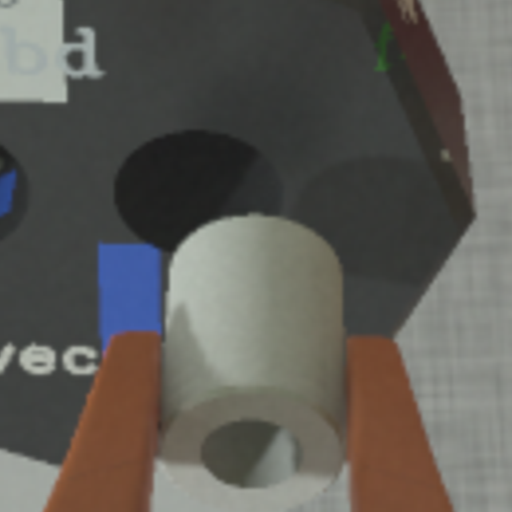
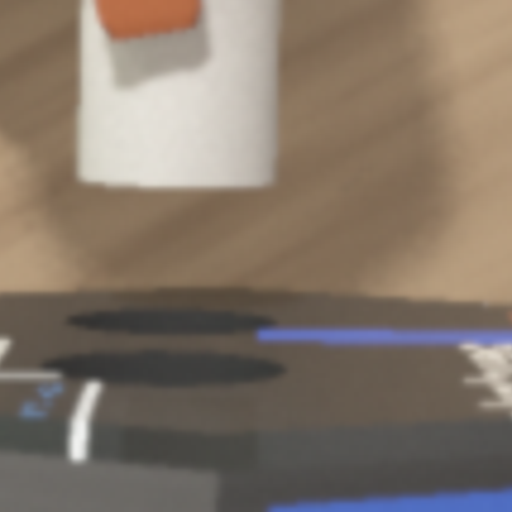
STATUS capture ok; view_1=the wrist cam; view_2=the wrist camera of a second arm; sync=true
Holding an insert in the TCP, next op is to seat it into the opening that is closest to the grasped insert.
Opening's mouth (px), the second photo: (171, 321)
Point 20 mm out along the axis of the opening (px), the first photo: (188, 365)
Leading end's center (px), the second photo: (177, 180)
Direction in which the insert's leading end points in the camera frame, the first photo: [0.02, -0.52, 0.86]
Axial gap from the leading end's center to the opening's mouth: 10.0 mm
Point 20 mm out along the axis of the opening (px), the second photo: (174, 48)
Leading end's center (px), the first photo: (255, 278)
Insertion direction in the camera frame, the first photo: [0.02, -0.51, 0.86]

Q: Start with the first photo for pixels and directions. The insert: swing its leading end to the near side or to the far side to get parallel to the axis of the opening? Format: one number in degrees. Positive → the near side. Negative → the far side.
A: -1

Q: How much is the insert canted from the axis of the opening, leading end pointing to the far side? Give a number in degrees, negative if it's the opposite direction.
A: -1
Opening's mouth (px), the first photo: (198, 195)
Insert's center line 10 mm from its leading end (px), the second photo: (179, 48)
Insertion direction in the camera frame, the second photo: [-0.01, 1.00, -0.06]
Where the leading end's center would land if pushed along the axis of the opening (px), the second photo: (175, 312)
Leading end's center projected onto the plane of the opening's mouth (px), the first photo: (257, 198)

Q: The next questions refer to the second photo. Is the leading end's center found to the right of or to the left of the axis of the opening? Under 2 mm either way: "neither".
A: neither
